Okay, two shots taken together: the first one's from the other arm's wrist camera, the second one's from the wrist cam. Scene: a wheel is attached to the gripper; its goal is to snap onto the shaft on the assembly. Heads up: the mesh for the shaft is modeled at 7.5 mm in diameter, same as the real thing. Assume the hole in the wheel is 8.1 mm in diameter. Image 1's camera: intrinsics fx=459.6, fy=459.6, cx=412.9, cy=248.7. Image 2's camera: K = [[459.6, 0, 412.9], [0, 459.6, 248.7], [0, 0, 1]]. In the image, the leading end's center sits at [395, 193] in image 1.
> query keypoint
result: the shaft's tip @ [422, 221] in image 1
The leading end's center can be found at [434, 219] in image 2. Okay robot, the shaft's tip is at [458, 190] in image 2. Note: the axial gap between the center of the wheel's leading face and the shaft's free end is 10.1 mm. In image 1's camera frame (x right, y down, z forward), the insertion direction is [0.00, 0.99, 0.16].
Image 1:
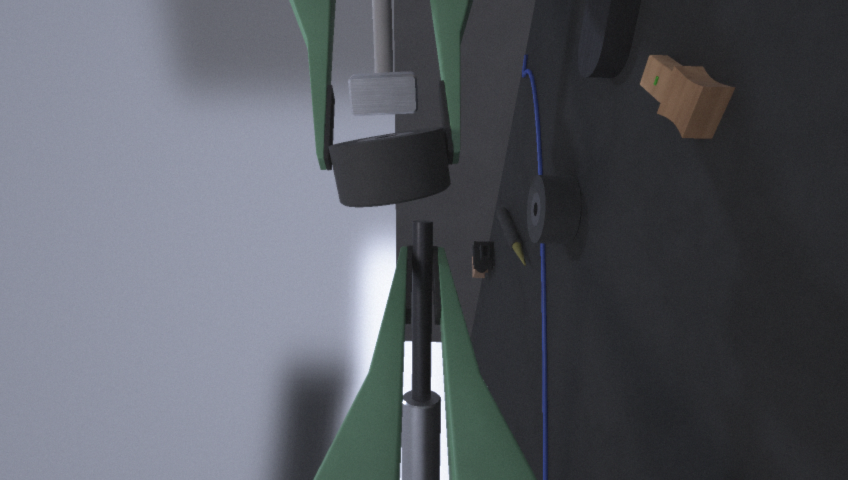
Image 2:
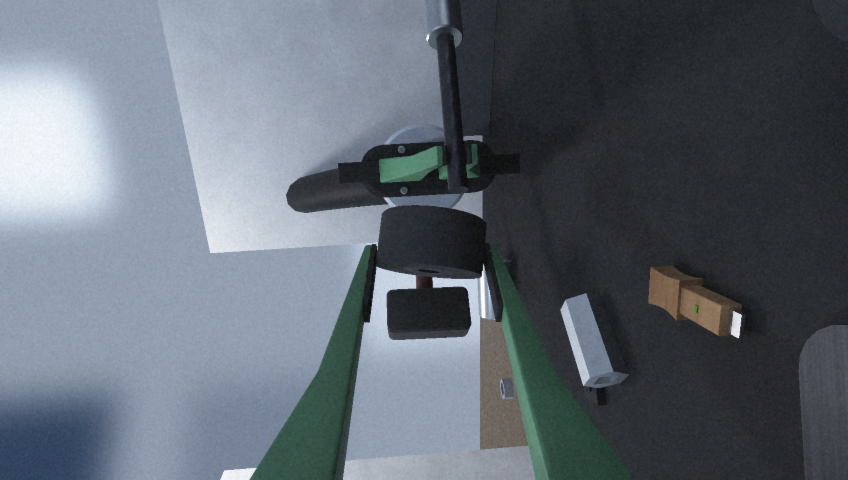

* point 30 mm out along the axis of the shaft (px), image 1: [423, 136]
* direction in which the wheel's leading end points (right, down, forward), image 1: [0.16, 0.95, 0.28]
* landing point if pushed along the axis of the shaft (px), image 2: [432, 194]
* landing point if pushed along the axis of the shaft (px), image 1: [395, 222]

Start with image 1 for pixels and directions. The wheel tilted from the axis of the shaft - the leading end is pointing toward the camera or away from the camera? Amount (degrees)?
away, 7°

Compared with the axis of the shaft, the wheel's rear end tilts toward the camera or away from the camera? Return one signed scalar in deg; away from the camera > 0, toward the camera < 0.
-7

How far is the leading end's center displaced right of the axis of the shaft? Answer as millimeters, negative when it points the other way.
-9.7

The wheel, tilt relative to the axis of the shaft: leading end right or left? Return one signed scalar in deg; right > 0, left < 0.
9

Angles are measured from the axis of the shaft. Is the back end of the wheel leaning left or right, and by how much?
Left, 9°

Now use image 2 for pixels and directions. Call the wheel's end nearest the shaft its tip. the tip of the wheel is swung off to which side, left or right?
right
